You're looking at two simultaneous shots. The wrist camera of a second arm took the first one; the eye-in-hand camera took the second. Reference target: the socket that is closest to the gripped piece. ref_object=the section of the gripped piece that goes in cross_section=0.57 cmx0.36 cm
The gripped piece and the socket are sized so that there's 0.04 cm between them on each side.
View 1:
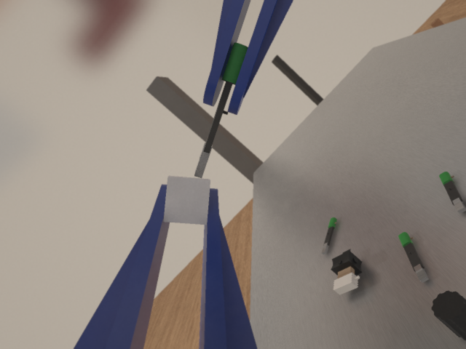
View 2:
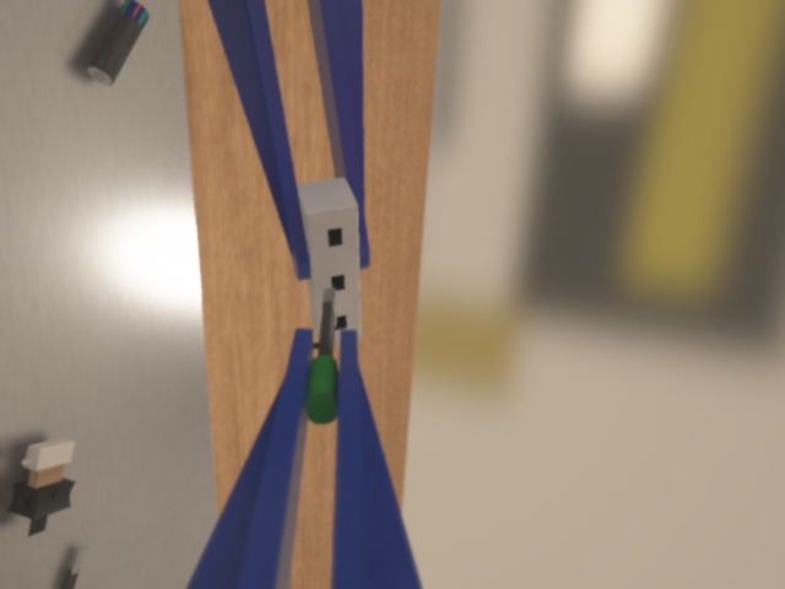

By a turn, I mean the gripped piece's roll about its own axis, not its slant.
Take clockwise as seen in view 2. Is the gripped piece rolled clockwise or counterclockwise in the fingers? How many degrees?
Counterclockwise, 9°
